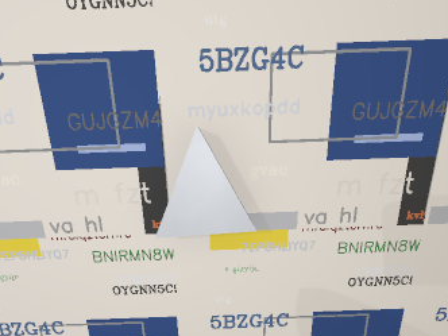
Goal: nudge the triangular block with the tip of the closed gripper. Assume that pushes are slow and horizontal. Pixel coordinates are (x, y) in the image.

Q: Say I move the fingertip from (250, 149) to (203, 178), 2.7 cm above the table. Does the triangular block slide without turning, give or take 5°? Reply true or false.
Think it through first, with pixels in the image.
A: In the image, it goes mostly left.
The center of mass is at (203, 196).
The push's line passes above the center of mass.
Pushing left, above the center of mass, turns it counterclockwise.
Answer: false
